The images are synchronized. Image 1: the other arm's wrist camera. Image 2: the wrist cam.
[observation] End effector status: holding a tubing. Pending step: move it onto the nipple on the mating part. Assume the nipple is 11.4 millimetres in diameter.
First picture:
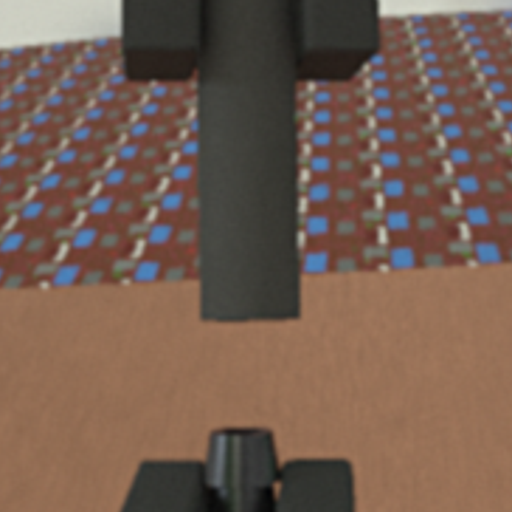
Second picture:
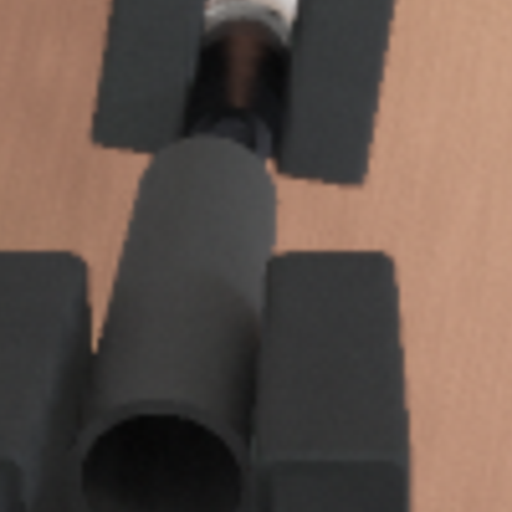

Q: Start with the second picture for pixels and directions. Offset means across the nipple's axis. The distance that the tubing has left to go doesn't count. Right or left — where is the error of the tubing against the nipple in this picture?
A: Left

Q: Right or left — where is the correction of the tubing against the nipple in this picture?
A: Right

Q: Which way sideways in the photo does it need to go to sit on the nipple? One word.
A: right
